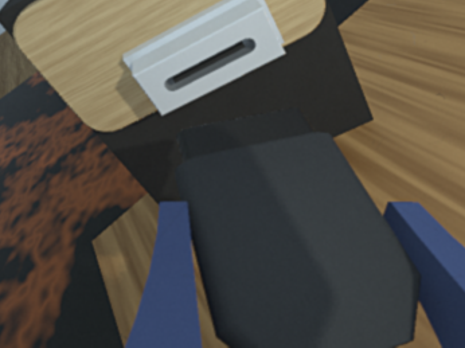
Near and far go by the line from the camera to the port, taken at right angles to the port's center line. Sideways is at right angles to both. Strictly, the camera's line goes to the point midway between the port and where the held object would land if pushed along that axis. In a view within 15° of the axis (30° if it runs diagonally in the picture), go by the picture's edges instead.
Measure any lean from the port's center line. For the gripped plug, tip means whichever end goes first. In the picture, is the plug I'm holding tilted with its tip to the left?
Yes
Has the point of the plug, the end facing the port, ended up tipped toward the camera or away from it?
Toward the camera
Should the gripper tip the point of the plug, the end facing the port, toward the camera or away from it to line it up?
Away from it
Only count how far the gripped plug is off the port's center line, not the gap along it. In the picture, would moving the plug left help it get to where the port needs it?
Yes
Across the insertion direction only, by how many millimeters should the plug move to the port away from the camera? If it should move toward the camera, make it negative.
+1.7 mm
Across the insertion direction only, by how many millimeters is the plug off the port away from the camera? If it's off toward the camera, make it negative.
-1.7 mm
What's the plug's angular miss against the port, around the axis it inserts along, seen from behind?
27 degrees clockwise
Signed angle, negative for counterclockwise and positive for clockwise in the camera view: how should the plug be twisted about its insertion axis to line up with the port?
-27°
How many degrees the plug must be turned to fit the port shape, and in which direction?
27° counterclockwise
